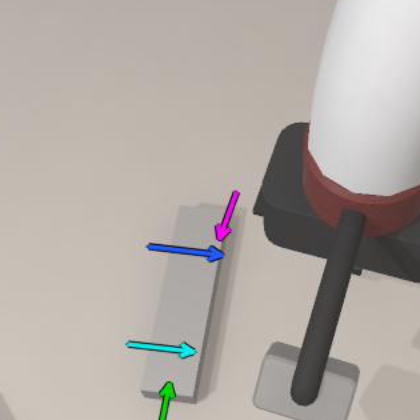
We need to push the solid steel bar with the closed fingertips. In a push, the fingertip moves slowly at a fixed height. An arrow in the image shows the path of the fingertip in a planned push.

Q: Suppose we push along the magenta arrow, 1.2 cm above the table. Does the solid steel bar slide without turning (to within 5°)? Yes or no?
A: Yes
